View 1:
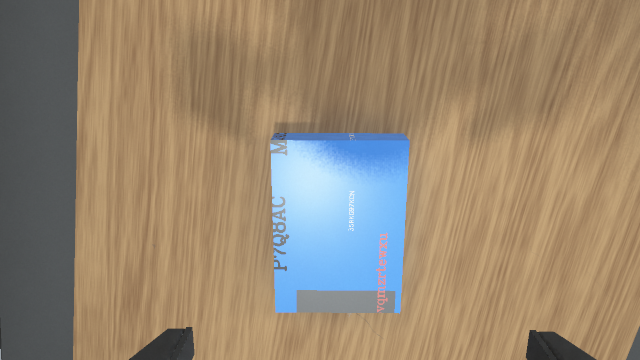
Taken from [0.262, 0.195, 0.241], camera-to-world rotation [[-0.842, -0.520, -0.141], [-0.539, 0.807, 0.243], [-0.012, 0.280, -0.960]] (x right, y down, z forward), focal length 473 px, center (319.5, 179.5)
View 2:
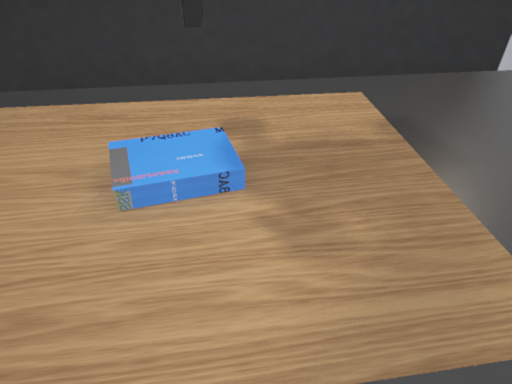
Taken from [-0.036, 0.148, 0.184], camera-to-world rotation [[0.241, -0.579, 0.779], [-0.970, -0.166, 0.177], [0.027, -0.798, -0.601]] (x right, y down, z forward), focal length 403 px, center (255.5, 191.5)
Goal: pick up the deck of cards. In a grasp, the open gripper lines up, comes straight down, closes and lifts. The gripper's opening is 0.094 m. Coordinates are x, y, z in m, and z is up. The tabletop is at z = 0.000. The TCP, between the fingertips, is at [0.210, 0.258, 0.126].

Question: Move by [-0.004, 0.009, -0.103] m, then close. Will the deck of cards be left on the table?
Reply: Yes.

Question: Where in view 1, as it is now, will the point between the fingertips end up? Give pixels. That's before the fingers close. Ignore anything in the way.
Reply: [341, 231]

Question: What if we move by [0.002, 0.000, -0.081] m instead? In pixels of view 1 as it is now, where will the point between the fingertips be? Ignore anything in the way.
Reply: [344, 229]

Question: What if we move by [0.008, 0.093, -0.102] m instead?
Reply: [235, 344]

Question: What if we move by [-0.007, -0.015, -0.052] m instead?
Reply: [388, 239]
